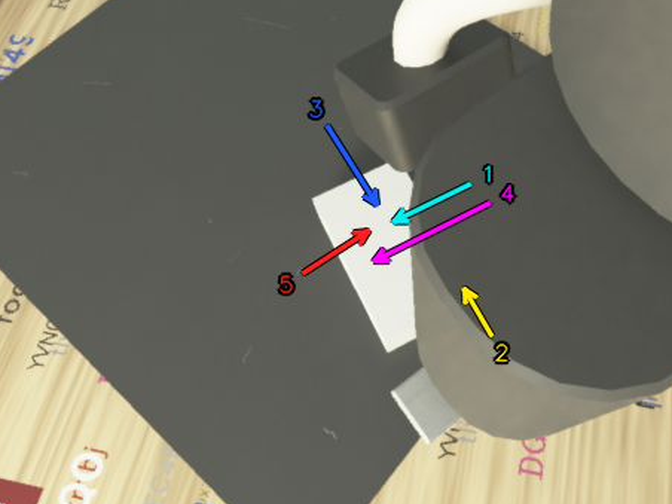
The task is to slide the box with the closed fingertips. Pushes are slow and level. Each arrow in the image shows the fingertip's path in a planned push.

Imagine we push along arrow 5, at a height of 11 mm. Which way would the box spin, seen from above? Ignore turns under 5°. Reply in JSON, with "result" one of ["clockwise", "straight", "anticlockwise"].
{"result": "clockwise"}
